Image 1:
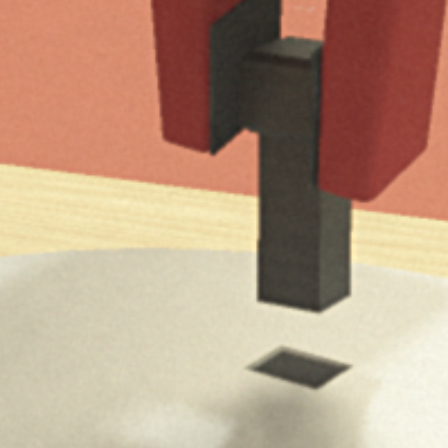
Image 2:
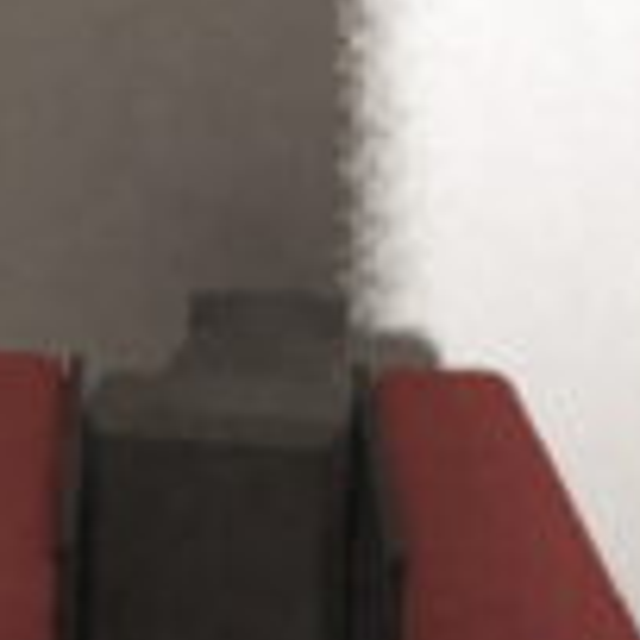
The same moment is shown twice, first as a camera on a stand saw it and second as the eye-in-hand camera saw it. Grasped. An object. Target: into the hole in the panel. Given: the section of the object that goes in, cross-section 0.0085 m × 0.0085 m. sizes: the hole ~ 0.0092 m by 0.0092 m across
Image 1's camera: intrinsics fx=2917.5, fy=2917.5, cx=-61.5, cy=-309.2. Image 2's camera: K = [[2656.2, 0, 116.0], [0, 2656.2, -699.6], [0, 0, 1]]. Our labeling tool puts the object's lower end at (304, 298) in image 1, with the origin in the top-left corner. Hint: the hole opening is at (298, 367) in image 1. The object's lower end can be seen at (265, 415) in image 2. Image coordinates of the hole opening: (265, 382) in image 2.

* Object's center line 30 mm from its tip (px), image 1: (306, 56)
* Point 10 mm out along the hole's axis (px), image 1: (304, 289)
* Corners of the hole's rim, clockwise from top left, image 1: (247, 368), (282, 347), (349, 366), (315, 388)
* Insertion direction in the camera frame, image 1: [-0.05, 0.99, 0.16]
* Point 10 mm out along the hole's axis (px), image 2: (264, 420)
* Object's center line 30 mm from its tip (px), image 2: (209, 556)
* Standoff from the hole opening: 0.9 cm
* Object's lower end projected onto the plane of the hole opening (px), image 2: (265, 382)
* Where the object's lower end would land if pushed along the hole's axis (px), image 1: (298, 367)

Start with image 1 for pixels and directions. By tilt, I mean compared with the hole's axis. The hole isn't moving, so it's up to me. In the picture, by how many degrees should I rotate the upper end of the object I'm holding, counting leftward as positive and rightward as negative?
-4°

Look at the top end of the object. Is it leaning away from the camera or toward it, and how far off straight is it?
Away from the camera, 3 degrees

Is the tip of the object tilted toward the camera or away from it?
toward

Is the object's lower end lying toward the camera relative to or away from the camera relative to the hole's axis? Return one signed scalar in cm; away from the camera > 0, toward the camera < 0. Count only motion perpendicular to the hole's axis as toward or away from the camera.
0.0
